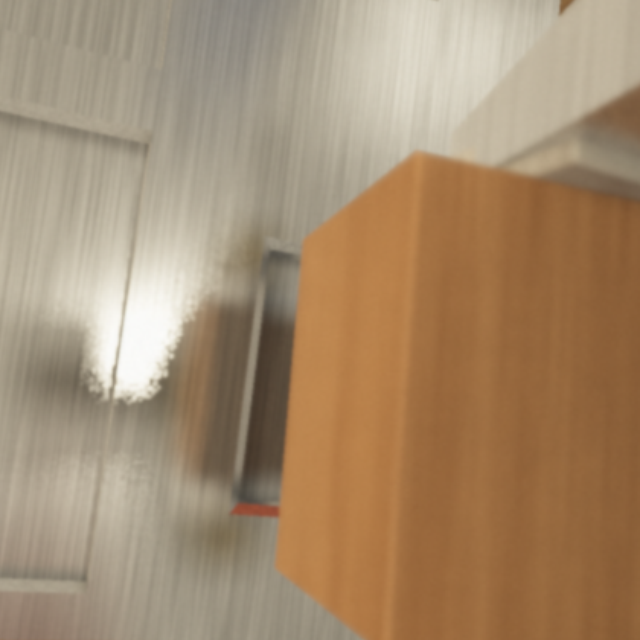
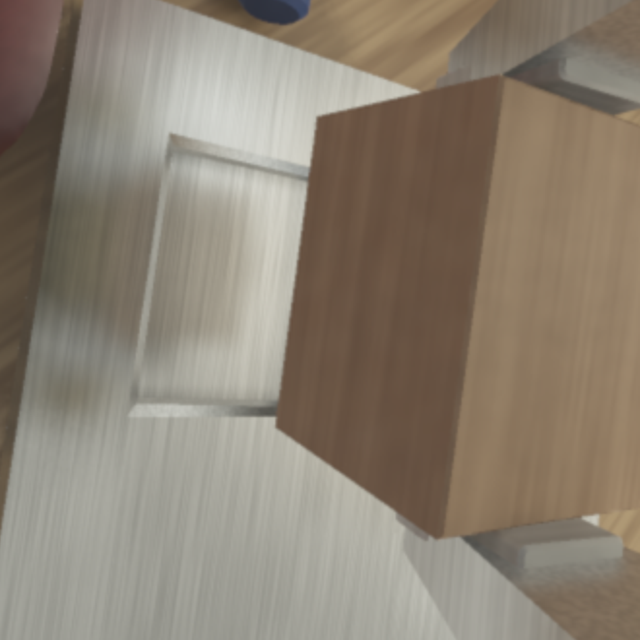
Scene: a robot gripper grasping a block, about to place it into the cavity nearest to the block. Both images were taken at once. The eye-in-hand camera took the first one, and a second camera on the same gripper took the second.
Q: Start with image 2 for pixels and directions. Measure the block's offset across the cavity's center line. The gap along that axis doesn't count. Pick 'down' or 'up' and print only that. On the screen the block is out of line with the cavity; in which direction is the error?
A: up
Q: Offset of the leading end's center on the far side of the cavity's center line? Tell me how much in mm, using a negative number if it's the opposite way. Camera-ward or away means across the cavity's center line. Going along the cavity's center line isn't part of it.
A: 6
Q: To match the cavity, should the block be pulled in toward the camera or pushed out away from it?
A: Pulled in
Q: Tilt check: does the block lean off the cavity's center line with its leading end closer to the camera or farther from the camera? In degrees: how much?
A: 0.4 degrees farther
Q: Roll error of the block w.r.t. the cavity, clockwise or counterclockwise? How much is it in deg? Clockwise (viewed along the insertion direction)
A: 1.5 degrees counterclockwise
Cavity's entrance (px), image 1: (350, 386)
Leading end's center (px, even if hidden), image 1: (401, 410)
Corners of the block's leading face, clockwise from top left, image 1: (304, 243), (507, 278), (492, 568), (277, 564)
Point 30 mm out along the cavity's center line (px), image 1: (413, 388)
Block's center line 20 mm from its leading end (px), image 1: (470, 409)
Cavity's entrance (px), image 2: (251, 285)
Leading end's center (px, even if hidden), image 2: (389, 282)
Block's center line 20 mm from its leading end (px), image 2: (475, 298)
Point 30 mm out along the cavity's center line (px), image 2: (324, 297)
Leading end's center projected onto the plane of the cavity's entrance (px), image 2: (279, 270)
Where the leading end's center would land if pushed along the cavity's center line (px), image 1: (320, 402)
